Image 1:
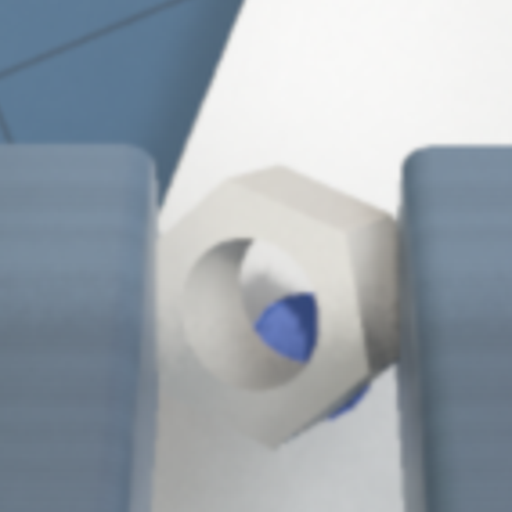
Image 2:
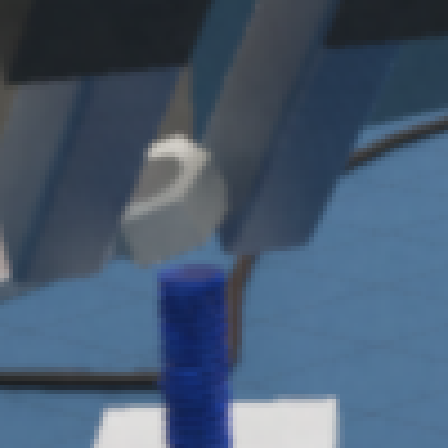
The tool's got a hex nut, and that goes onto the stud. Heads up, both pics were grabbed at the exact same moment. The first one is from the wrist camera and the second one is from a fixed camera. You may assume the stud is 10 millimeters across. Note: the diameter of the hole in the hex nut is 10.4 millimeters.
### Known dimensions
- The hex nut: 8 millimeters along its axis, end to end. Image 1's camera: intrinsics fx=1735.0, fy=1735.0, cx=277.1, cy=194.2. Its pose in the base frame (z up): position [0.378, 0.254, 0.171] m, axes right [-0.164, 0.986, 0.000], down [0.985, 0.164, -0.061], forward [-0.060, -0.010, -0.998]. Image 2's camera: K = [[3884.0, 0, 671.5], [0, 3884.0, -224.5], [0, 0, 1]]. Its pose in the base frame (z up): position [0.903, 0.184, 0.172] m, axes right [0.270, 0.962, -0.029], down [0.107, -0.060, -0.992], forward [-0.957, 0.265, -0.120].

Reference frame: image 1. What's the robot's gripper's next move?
Tilt the hex nut's rear end 27° right and 11° up in the image, pivoting on its leading end. Move the hex nut 0.6 mm right and 4.9 mm down in the image. Then push it straight on.

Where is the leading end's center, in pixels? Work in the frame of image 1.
[304, 291]

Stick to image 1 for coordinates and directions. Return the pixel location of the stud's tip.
[312, 357]

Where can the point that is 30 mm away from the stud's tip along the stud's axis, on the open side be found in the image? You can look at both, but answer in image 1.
[323, 374]

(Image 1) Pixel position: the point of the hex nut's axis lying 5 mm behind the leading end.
[272, 304]

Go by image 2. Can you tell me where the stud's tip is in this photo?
[190, 272]

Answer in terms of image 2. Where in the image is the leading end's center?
[173, 226]

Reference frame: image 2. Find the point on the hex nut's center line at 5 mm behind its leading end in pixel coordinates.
[158, 198]

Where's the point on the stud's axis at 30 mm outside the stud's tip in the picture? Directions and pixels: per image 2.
[181, 58]

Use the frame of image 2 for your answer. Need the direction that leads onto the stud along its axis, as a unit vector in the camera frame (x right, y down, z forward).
[0.03, 0.99, 0.12]

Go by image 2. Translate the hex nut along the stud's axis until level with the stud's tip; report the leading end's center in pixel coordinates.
[175, 265]

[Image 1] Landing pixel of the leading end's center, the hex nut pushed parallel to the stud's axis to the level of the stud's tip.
[303, 291]
